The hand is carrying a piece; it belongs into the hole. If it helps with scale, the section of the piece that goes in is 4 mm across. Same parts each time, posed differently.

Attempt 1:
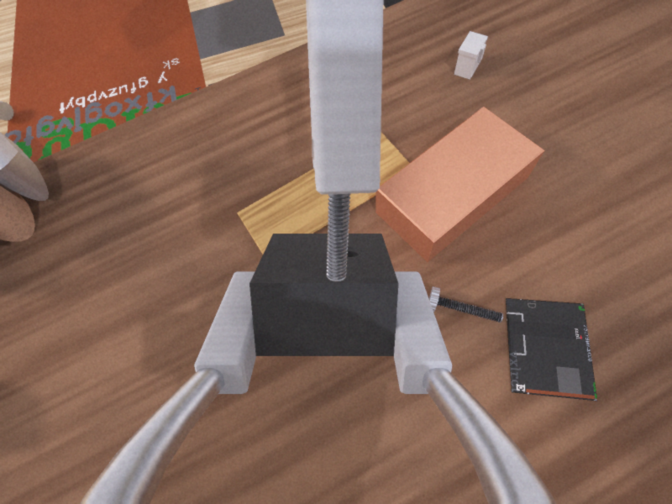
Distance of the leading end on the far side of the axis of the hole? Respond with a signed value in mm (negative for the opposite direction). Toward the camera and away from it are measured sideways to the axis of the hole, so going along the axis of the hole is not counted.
-19.9
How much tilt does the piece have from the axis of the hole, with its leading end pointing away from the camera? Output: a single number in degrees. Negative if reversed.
9
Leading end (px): (336, 276)

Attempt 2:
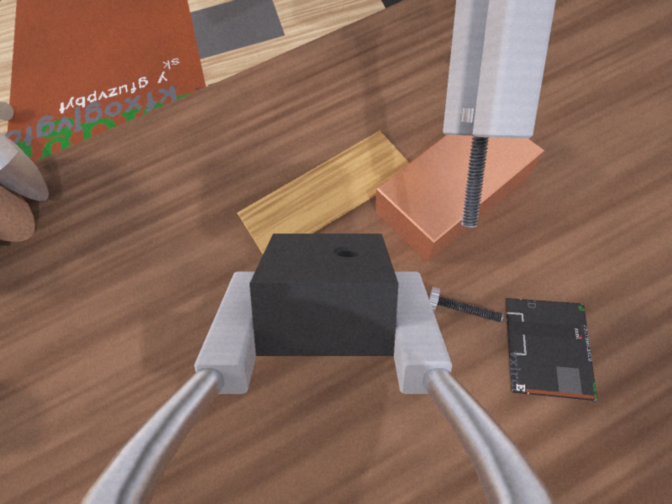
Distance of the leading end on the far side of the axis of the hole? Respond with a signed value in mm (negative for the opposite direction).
6.8
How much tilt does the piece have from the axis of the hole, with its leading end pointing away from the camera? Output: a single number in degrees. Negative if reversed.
0
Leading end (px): (469, 225)

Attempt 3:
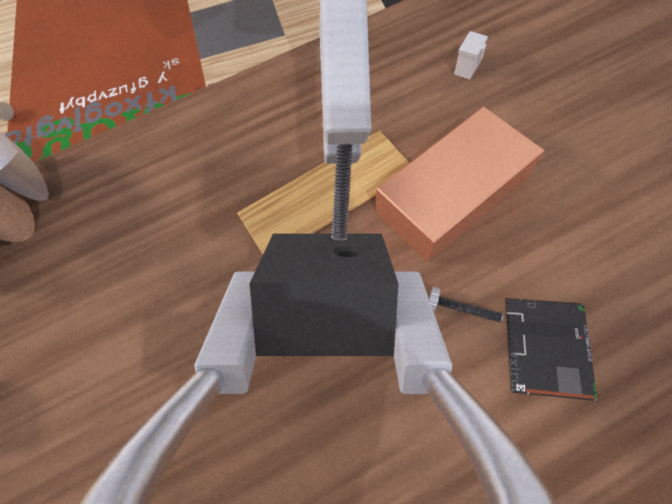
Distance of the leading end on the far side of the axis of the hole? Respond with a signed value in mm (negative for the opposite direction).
1.3
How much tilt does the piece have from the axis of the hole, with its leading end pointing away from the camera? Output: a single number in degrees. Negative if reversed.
0
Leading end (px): (339, 238)

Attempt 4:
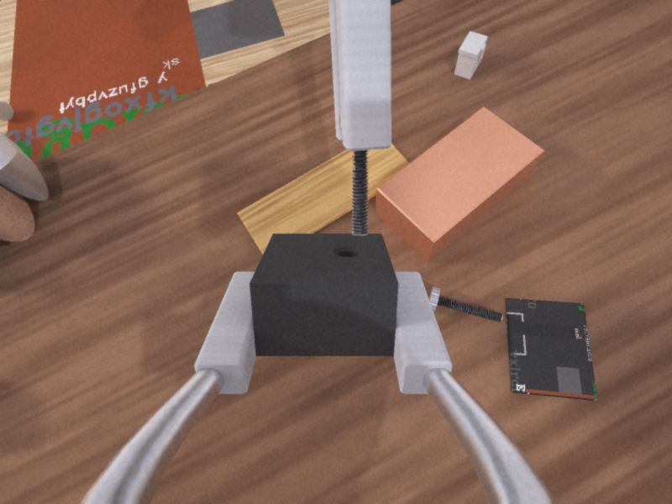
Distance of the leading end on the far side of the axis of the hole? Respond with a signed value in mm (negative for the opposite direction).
-2.0
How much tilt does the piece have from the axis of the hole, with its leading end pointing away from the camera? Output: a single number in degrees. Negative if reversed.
-6
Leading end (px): (359, 234)

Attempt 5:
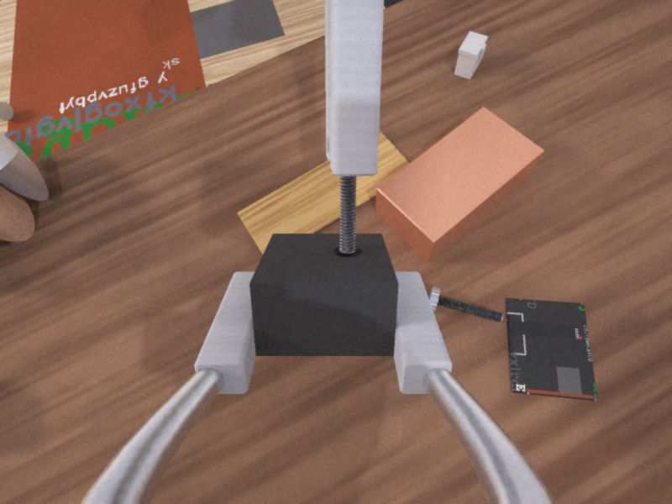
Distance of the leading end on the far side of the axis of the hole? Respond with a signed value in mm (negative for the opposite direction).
0.0
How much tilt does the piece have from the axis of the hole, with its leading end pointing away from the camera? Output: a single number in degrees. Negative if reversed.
0
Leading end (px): (347, 250)

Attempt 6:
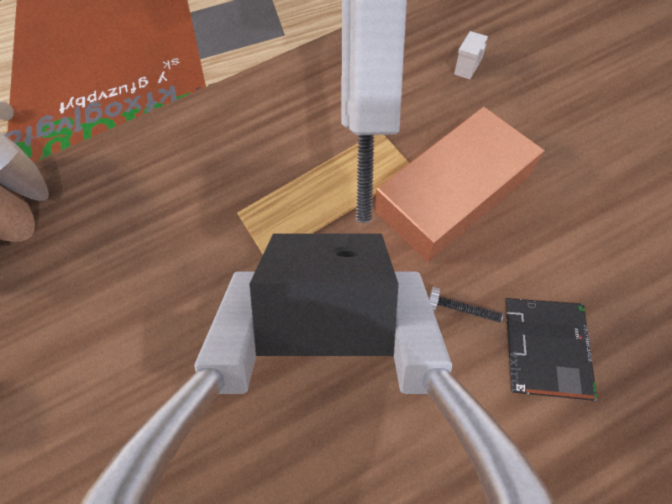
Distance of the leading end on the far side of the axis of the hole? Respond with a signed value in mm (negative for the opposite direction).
0.3
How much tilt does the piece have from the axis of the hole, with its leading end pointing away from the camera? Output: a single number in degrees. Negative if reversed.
0
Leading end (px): (363, 220)

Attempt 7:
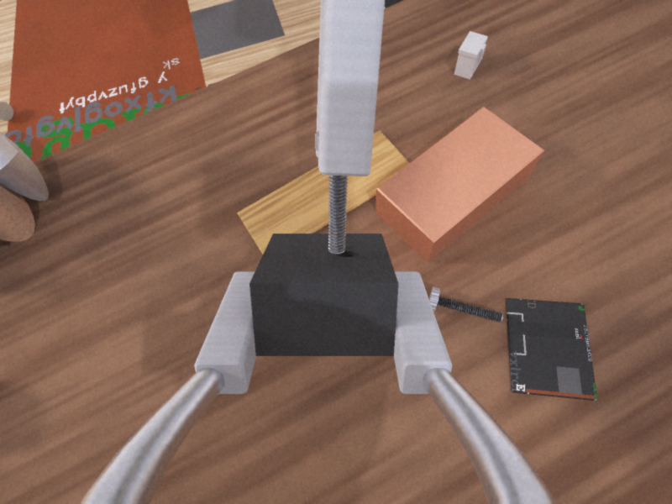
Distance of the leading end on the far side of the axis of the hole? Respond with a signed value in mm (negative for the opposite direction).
-5.1
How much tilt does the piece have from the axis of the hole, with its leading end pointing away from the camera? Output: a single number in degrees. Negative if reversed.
10
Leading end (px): (336, 250)
